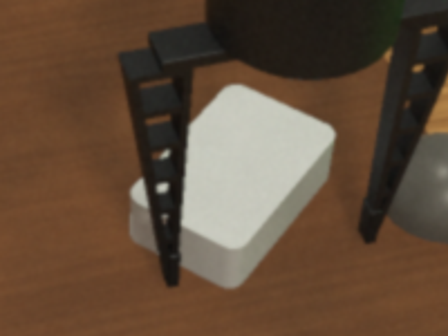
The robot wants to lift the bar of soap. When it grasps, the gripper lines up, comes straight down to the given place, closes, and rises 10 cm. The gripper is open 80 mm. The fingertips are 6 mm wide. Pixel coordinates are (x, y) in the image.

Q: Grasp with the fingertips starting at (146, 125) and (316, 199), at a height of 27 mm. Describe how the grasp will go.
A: The fingers miss it, and close on air.
